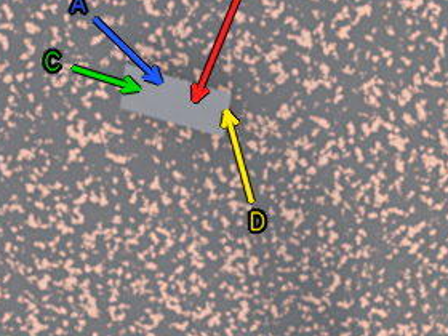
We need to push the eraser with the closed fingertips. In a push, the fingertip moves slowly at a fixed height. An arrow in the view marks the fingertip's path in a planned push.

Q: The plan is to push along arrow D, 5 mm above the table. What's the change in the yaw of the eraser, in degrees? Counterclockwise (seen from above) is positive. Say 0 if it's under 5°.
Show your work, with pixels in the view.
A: The push goes from [251, 200] to [226, 111].
In the view, it goes mostly up.
The center of mass is at [179, 101].
The push's line passes right of the center of mass.
Pushing up, right of the center of mass, turns it counterclockwise.
Answer: 27
